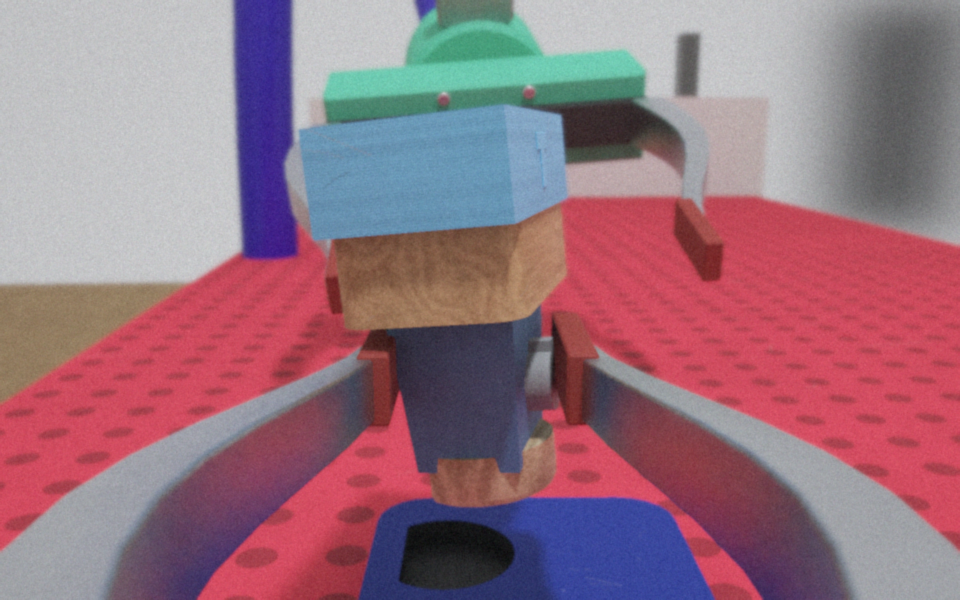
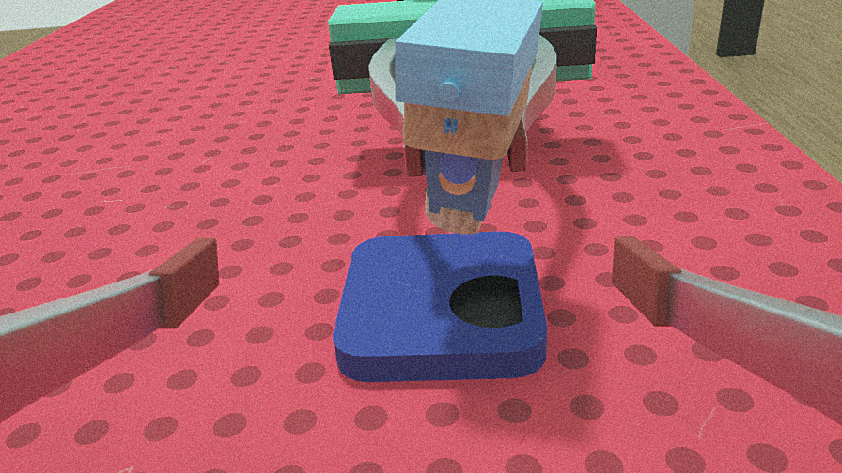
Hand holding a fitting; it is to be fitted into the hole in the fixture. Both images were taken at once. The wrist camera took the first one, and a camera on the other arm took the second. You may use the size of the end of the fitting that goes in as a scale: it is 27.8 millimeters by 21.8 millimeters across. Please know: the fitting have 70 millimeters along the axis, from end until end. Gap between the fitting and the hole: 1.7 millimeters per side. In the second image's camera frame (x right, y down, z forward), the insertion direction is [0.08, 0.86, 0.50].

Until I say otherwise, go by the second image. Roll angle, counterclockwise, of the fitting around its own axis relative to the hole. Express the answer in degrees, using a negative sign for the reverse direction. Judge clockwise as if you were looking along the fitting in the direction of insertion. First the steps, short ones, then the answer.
Across its bottom, its midline runs from (435, 209) to (491, 218)
Matched to the hole, that would run from (434, 212) to (492, 215)
So it's rolled about 14° clockwise
=> -14

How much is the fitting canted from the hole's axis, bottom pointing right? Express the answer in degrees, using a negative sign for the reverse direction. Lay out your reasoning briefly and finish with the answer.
Bottom at (463, 214)
50 mm back along its center line: (472, 81)
If it were straight, that would be at (456, 79)
The difference has a component of 15.4 px right
At about 3.11 px/mm, that's 15.4 / 3.11 = 5.0 mm
Its top leans asin(5.0 / 50) = 6° that way, so its bottom points left
=> -6

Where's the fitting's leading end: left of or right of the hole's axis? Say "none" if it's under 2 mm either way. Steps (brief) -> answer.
Bottom at (463, 214), hole at (493, 300)
Gap along the axis ≈ 25.6 mm
Pushed straight in, it lands at (466, 272)
Its miss has a component of 25.6 px left
Scale that way ≈ 2.73 px/mm
Offset = 25.6 / 2.73 = 9.4 mm
=> Left

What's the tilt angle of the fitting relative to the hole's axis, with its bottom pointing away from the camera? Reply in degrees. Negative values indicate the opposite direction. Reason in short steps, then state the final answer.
If it were straight, the fitting would be seen about 61° from end-on
It's seen about 58° from end-on
Its top leans 61 - 58 = 3° toward the camera, so its bottom points away from the camera
=> 3

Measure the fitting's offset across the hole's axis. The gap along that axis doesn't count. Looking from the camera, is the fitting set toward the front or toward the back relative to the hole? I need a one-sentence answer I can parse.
It is set toward the back.

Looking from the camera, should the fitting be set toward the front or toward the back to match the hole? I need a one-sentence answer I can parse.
It should be set toward the front.

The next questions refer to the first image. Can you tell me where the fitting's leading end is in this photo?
(487, 479)

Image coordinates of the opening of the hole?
(445, 552)

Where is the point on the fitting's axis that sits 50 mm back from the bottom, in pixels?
(460, 228)

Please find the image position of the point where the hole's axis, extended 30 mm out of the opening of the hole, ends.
(444, 426)

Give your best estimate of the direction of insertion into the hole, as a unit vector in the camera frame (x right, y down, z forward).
[0.00, 0.98, 0.21]

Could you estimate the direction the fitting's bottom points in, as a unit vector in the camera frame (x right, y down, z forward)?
[0.10, 0.98, 0.16]

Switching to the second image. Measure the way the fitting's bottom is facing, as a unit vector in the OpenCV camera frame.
[-0.02, 0.84, 0.54]

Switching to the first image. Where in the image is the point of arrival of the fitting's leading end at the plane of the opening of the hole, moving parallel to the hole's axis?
(487, 596)

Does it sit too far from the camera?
No.

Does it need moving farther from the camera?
Yes.

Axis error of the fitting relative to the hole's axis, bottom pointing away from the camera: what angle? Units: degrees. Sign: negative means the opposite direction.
-3

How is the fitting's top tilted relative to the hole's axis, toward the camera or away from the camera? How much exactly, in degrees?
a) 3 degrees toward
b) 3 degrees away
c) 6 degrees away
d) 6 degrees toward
b
